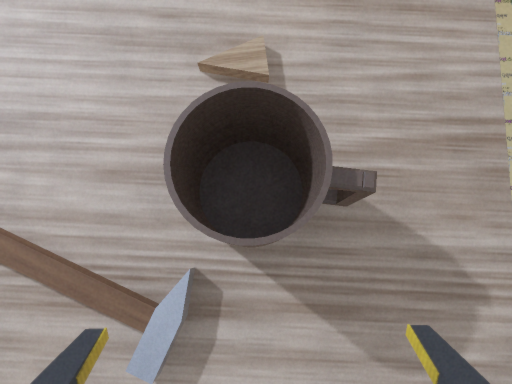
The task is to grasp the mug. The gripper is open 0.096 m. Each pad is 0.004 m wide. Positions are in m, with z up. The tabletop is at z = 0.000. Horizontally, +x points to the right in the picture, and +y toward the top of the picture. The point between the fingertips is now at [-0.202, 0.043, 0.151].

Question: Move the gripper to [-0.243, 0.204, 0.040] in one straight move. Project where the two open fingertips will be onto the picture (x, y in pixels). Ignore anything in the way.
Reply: [133, 62] and [265, 60]

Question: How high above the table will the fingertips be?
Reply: 0.040 m

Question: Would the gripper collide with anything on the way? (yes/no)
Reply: yes
